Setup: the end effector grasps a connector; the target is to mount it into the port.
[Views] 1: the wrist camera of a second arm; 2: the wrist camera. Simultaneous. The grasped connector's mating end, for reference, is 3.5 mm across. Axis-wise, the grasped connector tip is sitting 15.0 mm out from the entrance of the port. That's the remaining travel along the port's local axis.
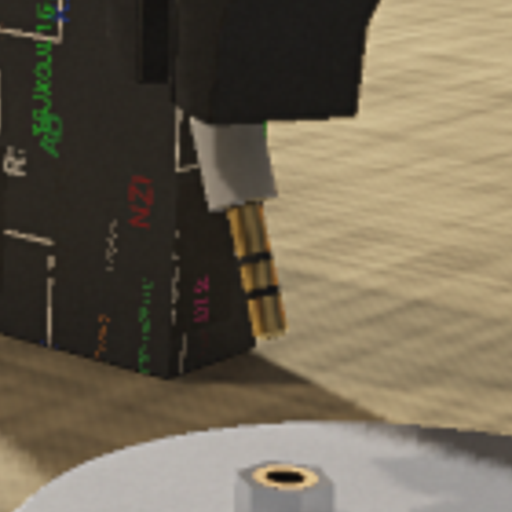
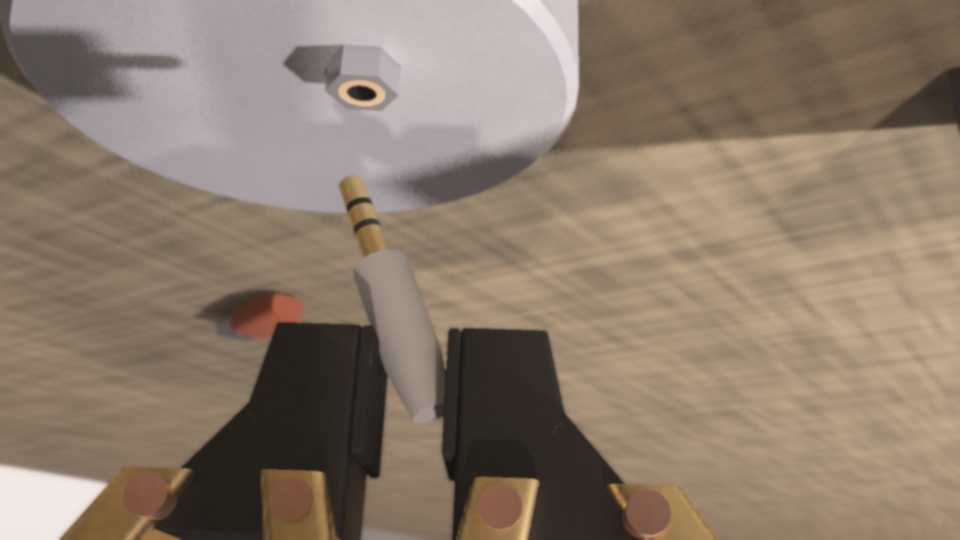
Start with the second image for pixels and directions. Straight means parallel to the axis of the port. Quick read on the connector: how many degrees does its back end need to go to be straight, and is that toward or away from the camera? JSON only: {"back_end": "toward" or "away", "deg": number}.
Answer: {"back_end": "away", "deg": 12}
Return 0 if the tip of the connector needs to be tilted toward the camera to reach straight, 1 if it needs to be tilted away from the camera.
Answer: 0
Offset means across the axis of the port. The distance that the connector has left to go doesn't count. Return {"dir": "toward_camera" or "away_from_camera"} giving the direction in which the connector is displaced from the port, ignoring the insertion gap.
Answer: {"dir": "toward_camera"}
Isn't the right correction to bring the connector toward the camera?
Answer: No
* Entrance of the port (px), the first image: [285, 477]
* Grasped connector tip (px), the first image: [272, 338]
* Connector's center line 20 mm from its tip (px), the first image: [231, 145]
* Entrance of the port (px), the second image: [361, 93]
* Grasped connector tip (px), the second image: [350, 180]
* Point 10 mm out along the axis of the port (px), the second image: [355, 155]
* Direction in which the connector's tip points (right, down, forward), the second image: [-0.34, -0.82, 0.47]
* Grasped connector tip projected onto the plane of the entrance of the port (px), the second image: [359, 84]
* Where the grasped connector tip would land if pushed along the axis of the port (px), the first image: [264, 479]
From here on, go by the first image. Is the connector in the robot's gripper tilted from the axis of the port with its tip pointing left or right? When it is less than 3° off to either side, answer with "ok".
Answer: Right
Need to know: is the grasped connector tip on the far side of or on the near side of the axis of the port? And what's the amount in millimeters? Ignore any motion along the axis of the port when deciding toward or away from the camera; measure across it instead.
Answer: Near side, 0.8 mm
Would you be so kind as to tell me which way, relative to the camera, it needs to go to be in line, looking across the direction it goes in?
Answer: Away from the camera
